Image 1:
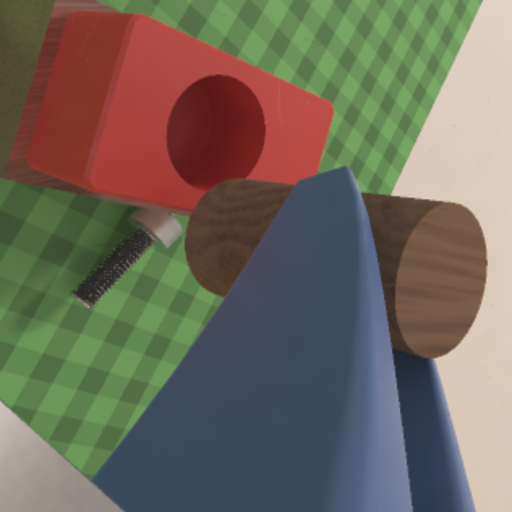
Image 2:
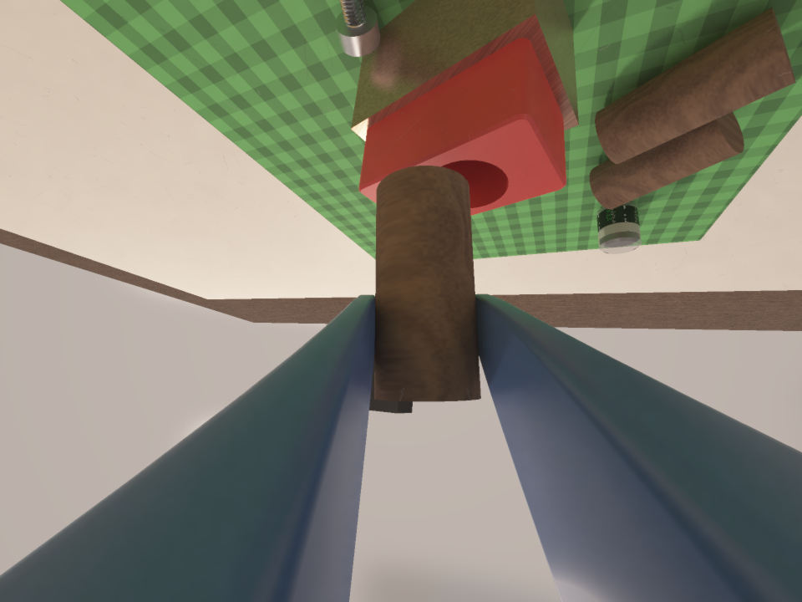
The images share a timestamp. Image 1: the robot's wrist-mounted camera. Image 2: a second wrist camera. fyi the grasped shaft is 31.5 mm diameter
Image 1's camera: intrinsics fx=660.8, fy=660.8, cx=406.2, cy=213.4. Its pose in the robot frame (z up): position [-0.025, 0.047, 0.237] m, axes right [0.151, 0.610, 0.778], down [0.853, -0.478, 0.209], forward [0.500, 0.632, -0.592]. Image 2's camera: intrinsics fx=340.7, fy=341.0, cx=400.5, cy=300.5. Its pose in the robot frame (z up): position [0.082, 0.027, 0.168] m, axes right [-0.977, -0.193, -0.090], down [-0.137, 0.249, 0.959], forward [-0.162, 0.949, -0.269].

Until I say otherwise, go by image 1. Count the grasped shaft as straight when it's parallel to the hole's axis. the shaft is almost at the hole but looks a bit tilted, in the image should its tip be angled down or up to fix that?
its tip should be angled up.
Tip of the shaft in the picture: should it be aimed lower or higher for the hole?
higher
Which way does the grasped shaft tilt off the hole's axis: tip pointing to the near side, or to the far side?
far side
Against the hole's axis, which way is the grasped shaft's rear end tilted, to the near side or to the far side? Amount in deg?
3° to the near side
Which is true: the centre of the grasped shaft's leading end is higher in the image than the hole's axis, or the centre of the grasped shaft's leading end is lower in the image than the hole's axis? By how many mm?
25.4 mm lower
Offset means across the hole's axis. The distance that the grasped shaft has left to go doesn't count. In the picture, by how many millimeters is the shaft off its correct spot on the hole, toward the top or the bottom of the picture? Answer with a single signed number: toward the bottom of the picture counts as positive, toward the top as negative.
+25.4 mm
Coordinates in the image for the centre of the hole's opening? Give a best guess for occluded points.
(219, 134)
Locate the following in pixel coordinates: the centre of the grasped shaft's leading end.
(237, 238)
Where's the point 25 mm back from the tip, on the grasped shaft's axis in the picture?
(302, 251)
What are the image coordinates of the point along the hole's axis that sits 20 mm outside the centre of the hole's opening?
(266, 145)
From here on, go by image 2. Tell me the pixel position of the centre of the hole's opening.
(466, 187)
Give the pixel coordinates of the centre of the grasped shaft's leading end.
(422, 193)
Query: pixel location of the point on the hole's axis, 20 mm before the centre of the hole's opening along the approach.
(464, 231)
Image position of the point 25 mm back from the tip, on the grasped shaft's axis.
(424, 263)
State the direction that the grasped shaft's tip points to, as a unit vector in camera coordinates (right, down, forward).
[-0.01, -0.98, 0.22]
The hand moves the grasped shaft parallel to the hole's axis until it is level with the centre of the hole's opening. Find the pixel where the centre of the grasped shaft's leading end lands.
(425, 152)
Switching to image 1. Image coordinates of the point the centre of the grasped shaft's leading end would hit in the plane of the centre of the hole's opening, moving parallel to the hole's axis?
(200, 224)
